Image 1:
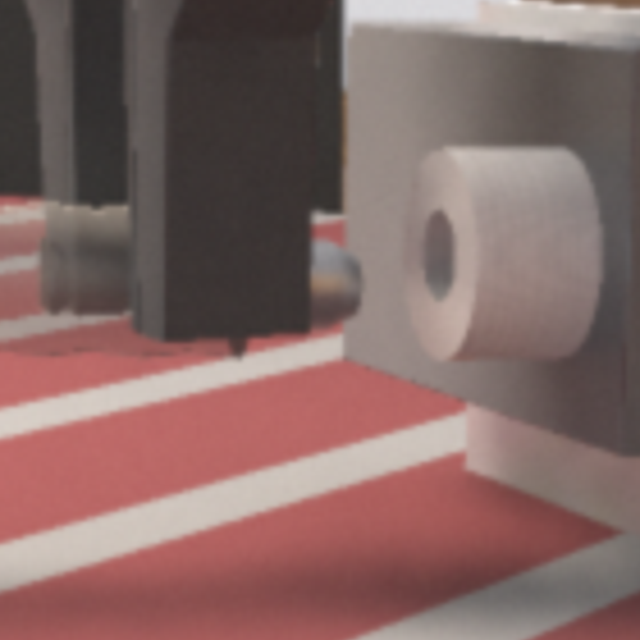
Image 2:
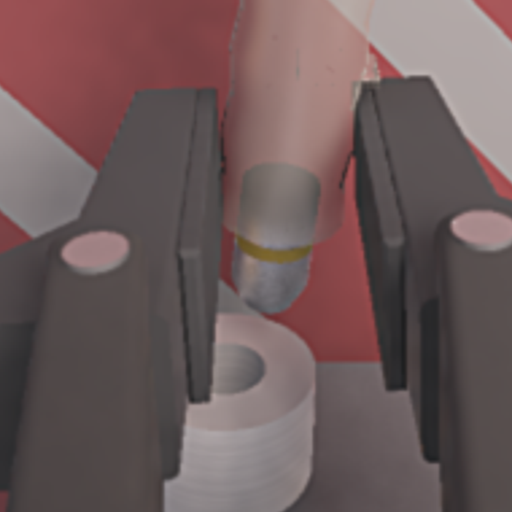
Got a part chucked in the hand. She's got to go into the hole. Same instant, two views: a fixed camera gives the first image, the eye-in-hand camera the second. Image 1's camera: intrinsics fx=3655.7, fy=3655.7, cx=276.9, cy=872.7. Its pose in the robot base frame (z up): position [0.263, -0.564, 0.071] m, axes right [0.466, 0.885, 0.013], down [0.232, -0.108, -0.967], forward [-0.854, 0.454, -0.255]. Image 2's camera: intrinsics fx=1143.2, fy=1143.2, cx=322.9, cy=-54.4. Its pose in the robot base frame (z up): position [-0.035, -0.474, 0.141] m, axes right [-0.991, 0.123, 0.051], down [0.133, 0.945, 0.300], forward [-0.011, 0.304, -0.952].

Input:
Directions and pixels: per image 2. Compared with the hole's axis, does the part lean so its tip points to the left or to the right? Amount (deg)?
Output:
Left, 5°

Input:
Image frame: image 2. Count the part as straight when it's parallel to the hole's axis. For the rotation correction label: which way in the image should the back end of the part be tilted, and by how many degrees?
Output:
Left, 5°

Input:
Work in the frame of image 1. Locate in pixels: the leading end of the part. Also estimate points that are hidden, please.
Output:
[354, 286]

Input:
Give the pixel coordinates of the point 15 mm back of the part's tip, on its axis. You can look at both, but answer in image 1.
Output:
[191, 283]

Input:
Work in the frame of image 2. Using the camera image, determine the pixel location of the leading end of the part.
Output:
[266, 297]

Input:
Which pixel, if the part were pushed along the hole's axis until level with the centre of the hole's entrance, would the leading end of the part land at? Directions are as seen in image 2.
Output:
[265, 349]

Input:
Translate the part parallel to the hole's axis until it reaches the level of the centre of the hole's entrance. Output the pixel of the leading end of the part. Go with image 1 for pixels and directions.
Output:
[422, 284]

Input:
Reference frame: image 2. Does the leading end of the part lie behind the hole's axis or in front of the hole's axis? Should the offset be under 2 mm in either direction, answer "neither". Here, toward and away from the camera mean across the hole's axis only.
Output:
Behind

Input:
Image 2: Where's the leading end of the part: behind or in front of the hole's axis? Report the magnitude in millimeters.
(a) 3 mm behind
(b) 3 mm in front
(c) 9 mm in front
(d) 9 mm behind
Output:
a

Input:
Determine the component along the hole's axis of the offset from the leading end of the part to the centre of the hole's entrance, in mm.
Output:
6 mm

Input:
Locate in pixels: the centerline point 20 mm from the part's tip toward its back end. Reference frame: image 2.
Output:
[289, 126]

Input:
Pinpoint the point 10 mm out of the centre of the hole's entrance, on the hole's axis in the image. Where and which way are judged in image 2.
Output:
[227, 284]

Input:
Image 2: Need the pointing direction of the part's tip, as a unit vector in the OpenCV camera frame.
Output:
[-0.13, 0.94, 0.32]

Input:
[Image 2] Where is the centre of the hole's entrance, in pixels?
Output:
[226, 368]

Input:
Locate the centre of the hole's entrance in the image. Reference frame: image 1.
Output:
[439, 255]

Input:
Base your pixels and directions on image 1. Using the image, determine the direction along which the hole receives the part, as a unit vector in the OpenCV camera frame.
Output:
[0.95, -0.07, 0.31]
